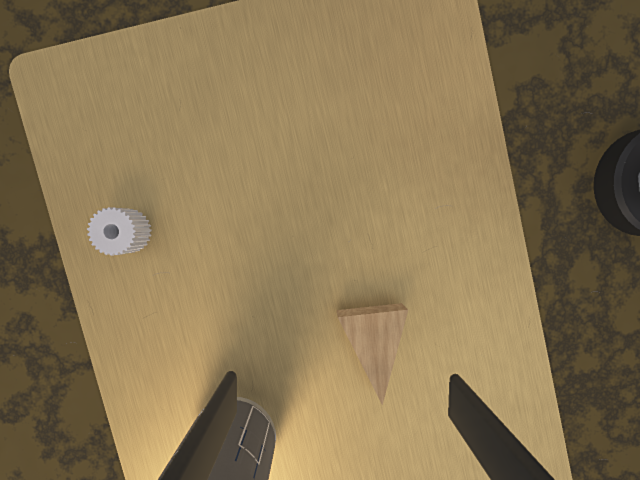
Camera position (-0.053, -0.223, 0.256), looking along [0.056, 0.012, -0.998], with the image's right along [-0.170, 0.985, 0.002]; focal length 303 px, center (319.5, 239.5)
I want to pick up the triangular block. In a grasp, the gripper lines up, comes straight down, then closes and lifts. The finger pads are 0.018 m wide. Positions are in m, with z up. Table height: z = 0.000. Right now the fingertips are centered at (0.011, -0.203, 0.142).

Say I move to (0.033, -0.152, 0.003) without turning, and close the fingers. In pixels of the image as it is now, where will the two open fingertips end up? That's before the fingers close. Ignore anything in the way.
(335, 335) and (431, 336)

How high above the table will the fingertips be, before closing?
0.003 m

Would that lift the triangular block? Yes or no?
Yes

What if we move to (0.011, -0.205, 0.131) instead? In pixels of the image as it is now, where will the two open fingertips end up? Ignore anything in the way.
(240, 377) and (432, 379)

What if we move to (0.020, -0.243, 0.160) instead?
(100, 426) and (347, 429)

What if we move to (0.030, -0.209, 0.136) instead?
(218, 426) and (417, 428)

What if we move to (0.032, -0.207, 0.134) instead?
(224, 427) and (420, 430)
